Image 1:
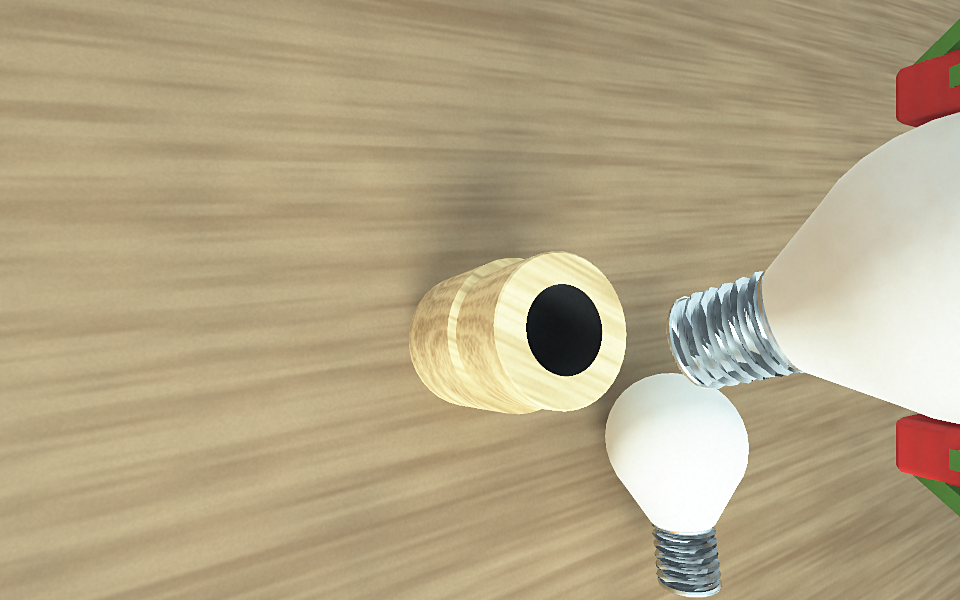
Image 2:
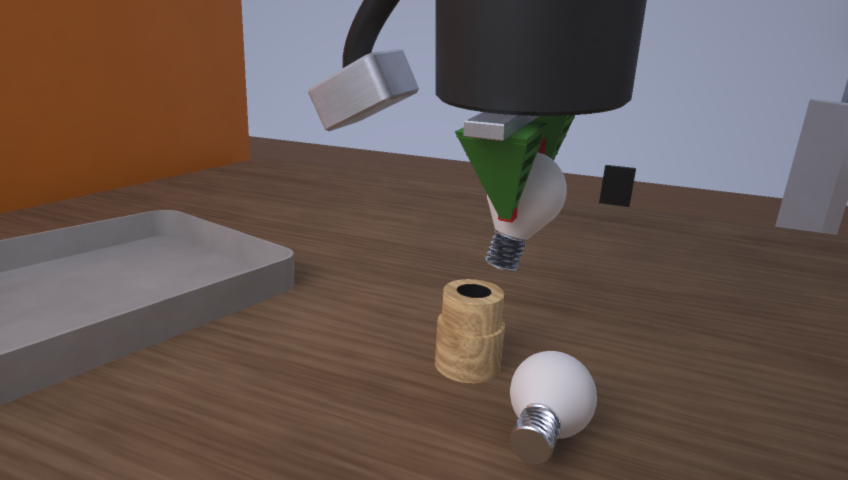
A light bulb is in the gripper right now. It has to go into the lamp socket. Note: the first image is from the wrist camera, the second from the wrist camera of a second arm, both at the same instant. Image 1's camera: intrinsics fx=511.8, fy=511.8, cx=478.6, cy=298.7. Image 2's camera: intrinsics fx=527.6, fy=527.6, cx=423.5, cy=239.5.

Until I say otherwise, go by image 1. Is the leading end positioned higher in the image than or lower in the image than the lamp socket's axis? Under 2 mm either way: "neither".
Lower

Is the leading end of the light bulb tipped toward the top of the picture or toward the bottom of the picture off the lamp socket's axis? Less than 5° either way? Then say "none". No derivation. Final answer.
Down

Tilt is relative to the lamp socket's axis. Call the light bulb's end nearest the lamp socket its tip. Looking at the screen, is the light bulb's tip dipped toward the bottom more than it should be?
Yes

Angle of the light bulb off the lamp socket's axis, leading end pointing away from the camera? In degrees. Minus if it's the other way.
-10

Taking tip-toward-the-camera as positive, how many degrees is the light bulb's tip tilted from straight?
10 degrees

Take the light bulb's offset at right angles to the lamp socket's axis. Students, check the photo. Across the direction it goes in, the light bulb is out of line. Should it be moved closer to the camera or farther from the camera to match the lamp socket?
Closer

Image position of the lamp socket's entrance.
(565, 329)

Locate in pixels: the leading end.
(694, 343)

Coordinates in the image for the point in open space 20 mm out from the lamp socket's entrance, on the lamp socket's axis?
(637, 322)

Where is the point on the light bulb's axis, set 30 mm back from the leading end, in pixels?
(895, 291)

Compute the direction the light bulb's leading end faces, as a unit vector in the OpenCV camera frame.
[-0.57, 0.29, 0.77]

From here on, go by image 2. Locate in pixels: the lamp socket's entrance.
(473, 290)

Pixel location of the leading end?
(500, 265)

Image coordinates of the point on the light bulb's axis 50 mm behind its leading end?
(533, 168)

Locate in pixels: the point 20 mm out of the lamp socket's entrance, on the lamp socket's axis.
(477, 254)

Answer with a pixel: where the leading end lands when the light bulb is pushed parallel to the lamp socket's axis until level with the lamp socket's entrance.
(497, 299)

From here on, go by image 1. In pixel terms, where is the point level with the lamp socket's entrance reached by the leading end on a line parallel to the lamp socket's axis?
(622, 346)

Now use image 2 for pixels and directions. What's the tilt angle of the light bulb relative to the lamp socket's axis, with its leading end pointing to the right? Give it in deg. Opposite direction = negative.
-13

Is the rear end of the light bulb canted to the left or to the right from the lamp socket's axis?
Right

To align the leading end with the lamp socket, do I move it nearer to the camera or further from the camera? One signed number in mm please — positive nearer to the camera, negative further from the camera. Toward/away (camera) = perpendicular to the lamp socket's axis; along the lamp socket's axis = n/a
-8.3

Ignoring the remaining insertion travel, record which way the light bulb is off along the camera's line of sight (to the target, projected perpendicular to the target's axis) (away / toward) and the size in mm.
Toward, 8.3 mm
